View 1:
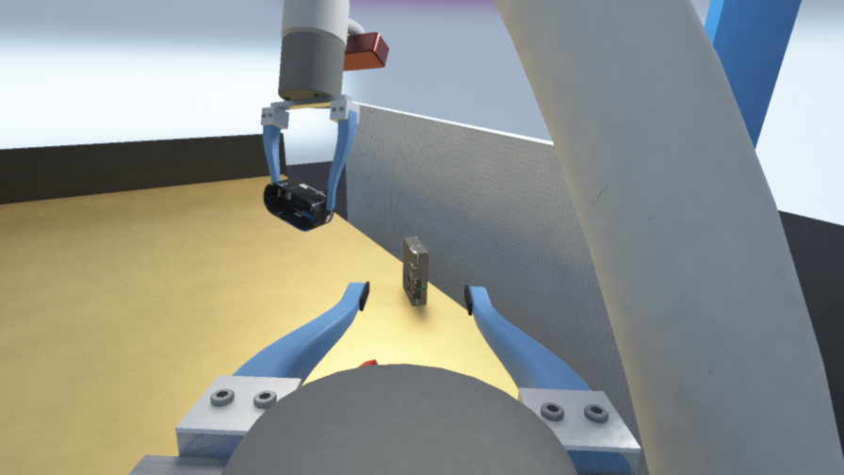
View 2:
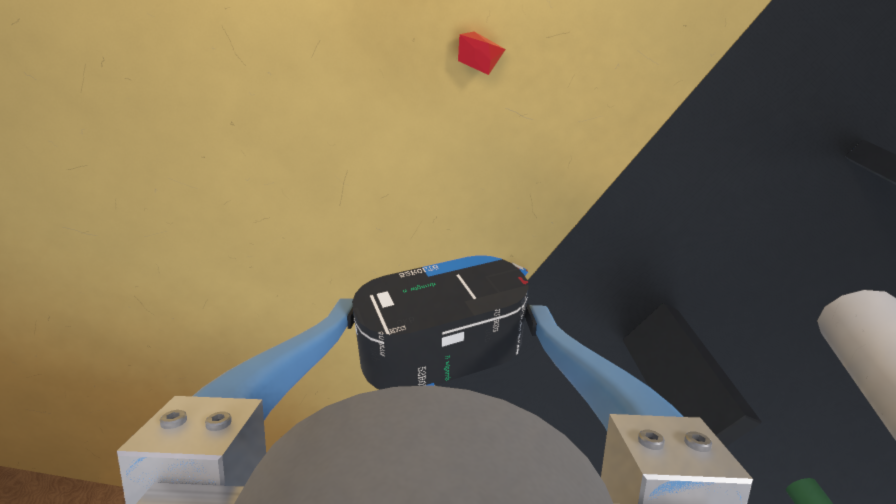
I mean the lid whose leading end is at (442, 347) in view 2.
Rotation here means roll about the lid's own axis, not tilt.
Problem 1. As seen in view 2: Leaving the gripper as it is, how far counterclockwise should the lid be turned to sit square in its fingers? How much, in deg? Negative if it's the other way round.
-23.8

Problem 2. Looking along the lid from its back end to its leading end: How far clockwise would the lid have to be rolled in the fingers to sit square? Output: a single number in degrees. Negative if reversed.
23.8

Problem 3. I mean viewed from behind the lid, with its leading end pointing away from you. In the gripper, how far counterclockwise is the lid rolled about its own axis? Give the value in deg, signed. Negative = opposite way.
23.8
